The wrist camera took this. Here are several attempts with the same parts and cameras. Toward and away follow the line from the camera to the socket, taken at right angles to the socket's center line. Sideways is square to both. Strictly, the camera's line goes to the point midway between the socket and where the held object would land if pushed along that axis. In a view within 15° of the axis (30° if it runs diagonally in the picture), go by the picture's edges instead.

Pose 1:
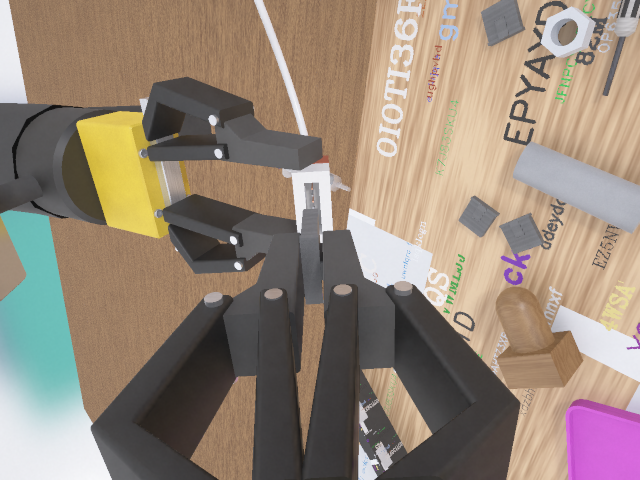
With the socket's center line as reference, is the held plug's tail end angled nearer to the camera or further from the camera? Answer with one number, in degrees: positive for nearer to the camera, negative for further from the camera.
0

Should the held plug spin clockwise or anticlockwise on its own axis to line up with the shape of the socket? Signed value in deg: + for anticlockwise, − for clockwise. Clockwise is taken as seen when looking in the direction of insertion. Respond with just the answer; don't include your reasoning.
0

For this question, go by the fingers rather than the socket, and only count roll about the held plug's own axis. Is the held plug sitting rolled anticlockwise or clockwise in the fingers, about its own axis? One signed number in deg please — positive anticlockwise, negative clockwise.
0

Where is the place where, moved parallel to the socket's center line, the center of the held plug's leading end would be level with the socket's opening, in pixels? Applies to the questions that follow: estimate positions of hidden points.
[313, 209]

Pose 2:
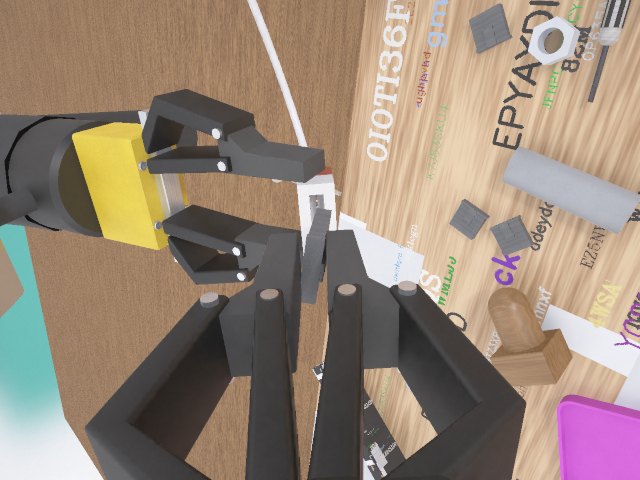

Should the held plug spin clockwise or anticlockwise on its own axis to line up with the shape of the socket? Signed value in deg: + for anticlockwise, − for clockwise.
11

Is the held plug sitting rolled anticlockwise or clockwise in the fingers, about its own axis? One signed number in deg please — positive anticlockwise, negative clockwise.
-11

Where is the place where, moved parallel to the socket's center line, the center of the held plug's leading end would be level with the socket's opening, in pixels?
[317, 208]

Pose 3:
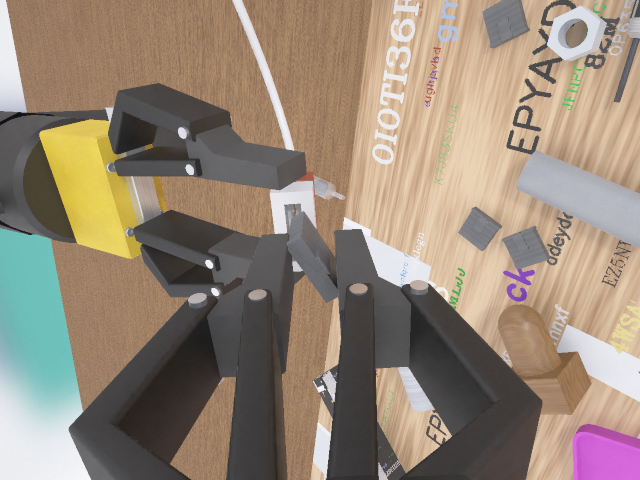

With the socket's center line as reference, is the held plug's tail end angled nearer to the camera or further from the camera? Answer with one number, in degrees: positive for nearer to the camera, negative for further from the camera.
2

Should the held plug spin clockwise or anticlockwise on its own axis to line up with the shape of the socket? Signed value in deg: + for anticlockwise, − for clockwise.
-28

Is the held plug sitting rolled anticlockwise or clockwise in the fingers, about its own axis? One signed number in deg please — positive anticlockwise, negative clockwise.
28

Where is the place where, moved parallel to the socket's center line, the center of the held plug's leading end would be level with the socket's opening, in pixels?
[314, 234]

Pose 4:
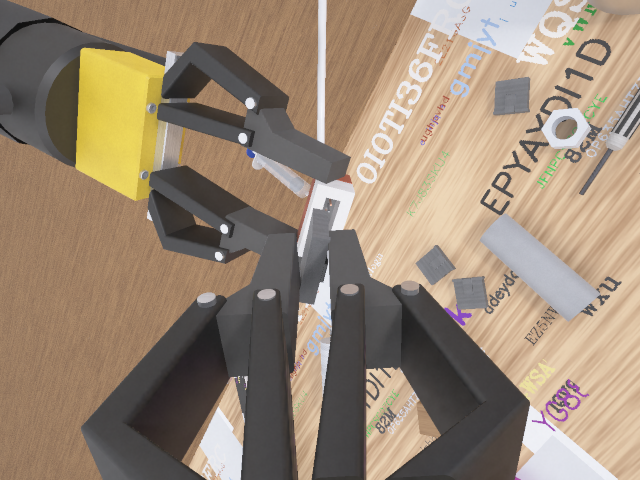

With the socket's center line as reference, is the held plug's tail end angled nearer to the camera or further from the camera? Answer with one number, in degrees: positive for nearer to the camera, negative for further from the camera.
0

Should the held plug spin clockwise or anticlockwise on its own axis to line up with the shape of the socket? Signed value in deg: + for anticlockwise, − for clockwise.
-3

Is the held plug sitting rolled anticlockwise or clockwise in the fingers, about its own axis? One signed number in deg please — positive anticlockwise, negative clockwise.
-16

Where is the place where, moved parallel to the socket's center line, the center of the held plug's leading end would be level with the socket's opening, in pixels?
[312, 217]

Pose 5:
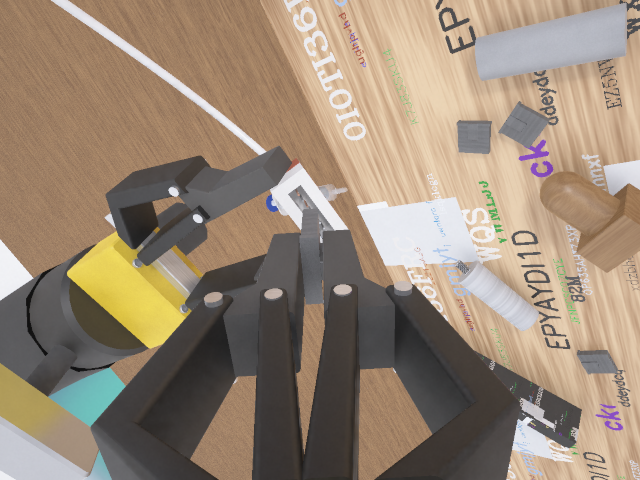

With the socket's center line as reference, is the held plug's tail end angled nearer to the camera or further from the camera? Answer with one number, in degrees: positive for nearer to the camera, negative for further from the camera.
-2

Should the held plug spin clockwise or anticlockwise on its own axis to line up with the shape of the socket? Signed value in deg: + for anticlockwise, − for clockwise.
31

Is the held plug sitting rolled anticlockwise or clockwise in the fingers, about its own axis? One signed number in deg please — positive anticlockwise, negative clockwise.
0

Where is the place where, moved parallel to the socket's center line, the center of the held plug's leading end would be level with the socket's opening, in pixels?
[307, 226]

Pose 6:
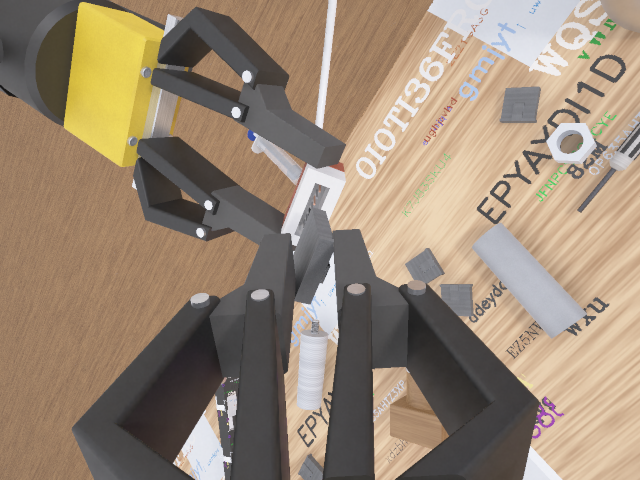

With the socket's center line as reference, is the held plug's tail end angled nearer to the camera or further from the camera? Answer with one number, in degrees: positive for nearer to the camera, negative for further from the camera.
-1

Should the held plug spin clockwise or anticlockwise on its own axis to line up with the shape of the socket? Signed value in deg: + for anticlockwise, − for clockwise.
-1

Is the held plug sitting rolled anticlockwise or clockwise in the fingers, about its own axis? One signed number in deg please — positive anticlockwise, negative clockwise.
-24

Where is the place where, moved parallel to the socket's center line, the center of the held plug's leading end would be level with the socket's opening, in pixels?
[308, 218]
